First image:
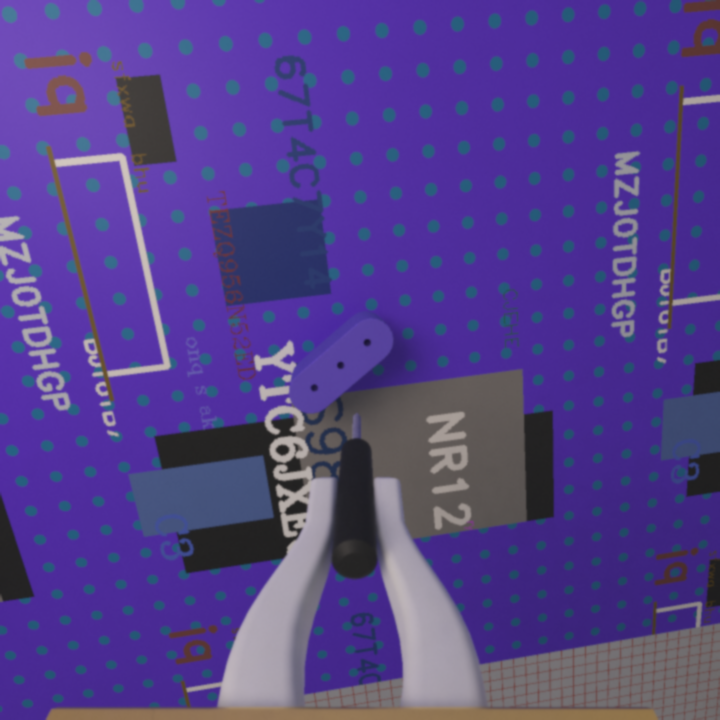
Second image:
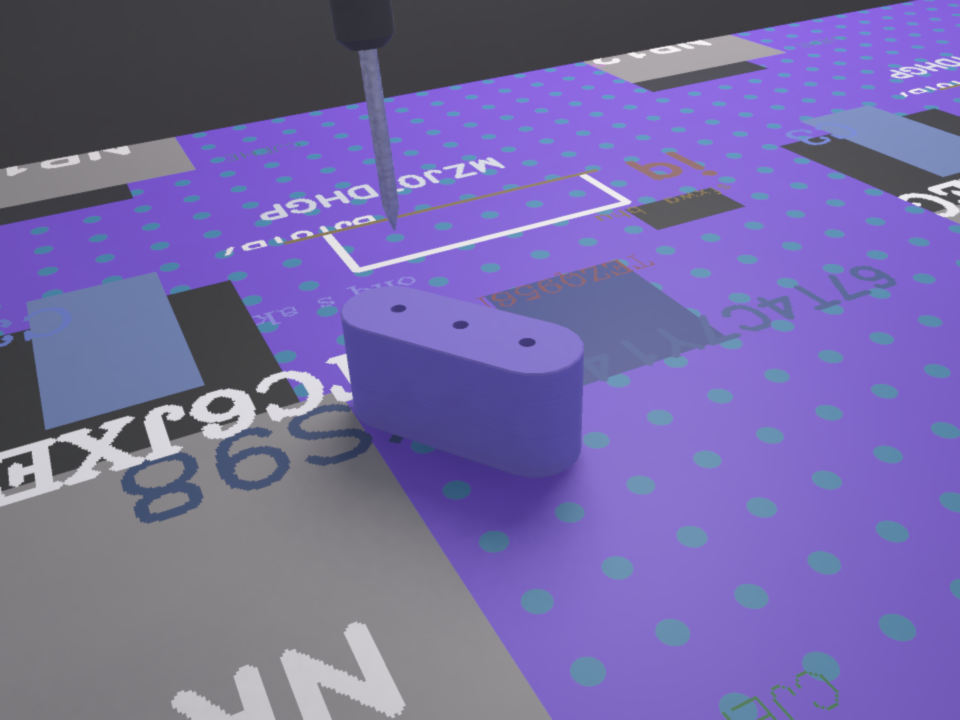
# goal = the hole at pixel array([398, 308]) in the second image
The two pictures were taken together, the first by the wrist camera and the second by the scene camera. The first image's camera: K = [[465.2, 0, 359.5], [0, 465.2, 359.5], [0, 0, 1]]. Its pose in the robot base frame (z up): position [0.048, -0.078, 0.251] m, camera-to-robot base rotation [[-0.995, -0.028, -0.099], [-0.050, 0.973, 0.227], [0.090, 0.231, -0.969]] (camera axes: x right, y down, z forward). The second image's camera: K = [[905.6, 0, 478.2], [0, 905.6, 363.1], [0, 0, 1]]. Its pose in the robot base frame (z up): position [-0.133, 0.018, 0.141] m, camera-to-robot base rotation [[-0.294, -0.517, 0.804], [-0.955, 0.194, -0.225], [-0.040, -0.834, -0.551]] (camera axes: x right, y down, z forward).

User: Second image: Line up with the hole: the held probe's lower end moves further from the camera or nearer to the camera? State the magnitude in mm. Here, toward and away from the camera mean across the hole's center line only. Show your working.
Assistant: The second image: leading end at (394,230), hole at (398,308)
The first image: leading end at (357,413), hole at (314,387)
Let g be the gap along the axis, d the offset away from the second image's camera, and s the offset to the right in the second image
s ≈ 0.8 mm
In the second image it looks 15.5 mm out along the axis: 0.87 g + 0.49 d = 15.5
In the first image it looks 18.2 mm across the axis (right is positive): -0.98 d + 0.19 s = 18.2
Solving: g = 28.2 mm, d = -18.4 mm
=> 18.4 mm further

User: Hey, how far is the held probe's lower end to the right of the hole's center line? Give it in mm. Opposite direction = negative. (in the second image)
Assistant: 0.8

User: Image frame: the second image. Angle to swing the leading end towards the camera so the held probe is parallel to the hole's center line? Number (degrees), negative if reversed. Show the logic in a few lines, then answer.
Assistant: If it were straight, the held probe would be seen about 65° from end-on
It's seen about 70° from end-on
Its back end leans 70 - 65 = 5° further from the camera, so its leading end points nearer to the camera
=> -5
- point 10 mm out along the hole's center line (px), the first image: (314,394)
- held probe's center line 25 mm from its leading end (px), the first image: (356,438)
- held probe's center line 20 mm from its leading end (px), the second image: (379,129)
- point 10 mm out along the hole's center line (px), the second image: (394,270)
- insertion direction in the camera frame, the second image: [0.04, 0.83, 0.55]
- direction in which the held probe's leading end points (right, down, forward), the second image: [0.10, 0.87, 0.48]
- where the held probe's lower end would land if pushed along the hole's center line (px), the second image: (406,350)
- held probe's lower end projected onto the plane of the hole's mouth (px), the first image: (352,393)

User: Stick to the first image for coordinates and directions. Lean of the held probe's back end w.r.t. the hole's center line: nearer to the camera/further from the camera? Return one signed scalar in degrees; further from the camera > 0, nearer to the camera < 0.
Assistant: 1
